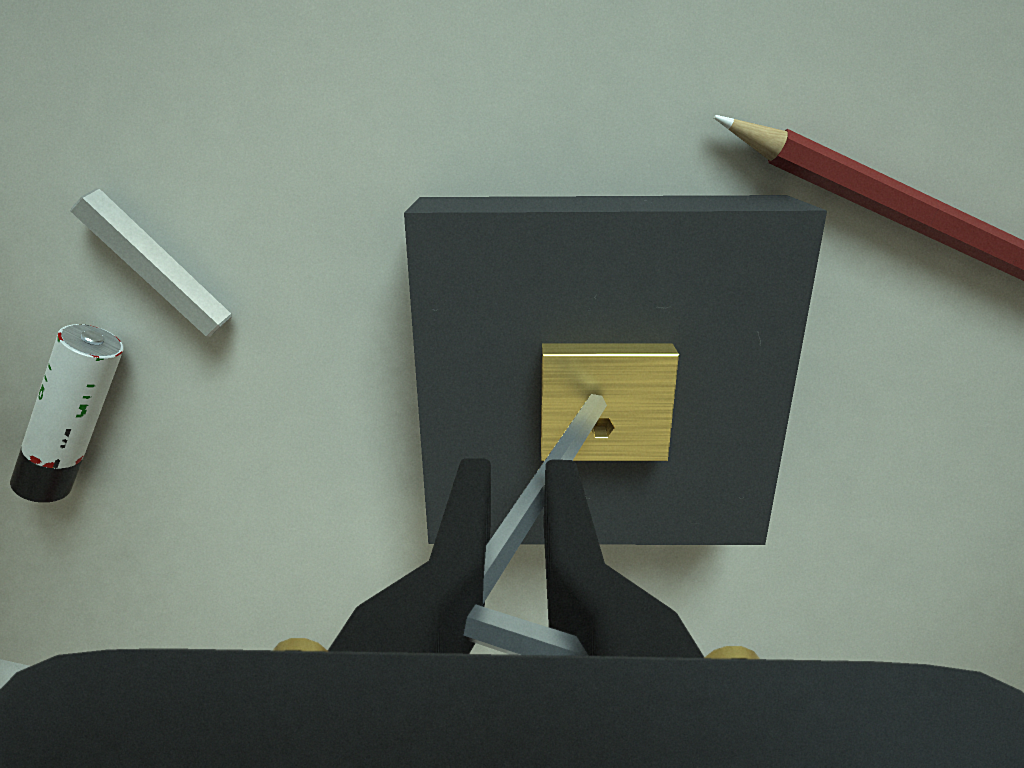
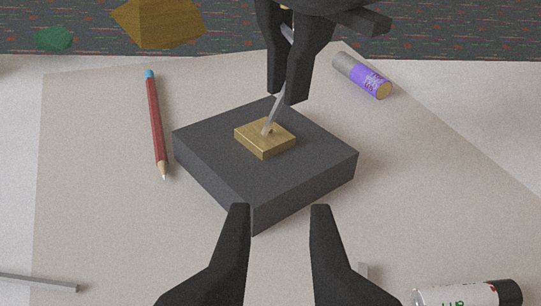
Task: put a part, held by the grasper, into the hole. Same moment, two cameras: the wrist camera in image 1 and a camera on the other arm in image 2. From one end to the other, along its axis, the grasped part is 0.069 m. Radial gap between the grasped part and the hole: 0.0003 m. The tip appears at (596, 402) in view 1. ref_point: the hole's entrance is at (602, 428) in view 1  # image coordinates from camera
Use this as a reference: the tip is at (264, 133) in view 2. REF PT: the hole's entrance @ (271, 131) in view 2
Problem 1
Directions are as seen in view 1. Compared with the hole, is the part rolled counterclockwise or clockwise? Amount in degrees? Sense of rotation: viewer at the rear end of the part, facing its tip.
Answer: Clockwise, 1 degree

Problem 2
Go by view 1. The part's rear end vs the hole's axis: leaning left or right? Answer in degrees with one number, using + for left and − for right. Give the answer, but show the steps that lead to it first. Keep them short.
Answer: Tip at (596, 402)
50 mm back along its center line: (505, 540)
If it were straight, that would be at (631, 549)
The difference has a component of 121.3 px left
At about 6.62 px/mm, that's 121.3 / 6.62 = 18.3 mm
Its rear end leans asin(18.3 / 50) = 21° that way, so its tip points right
So: 21

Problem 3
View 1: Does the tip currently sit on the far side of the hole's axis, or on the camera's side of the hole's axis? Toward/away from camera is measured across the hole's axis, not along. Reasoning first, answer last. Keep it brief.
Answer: View 1: tip at (596, 402), hole at (602, 428)
View 2: tip at (264, 133), hole at (271, 131)
Let g be the gap along the axis, d the offset away from view 1's camera, and s the offset to the right in view 1
s ≈ 0.1 mm
In view 1 it looks -5.6 mm out along the axis: 0.48 g + 0.88 d = -5.6
In view 2 it looks -1.8 mm out along the axis: 0.82 g + 0.47 d + 0.32 s = -1.8
Solving: g = 2.1 mm, d = -7.5 mm
So: Camera's side
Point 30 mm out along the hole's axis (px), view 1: (620, 504)
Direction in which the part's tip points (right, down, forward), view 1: [0.39, -0.40, 0.83]
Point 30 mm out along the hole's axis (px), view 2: (274, 88)
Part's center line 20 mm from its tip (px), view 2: (274, 112)
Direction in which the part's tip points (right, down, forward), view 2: [-0.31, 0.55, 0.78]
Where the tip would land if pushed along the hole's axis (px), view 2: (264, 136)
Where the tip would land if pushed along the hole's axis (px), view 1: (595, 398)

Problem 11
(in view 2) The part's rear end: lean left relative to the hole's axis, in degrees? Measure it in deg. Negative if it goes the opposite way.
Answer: -15

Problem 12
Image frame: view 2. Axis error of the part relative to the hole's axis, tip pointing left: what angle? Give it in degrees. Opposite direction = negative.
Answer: 15
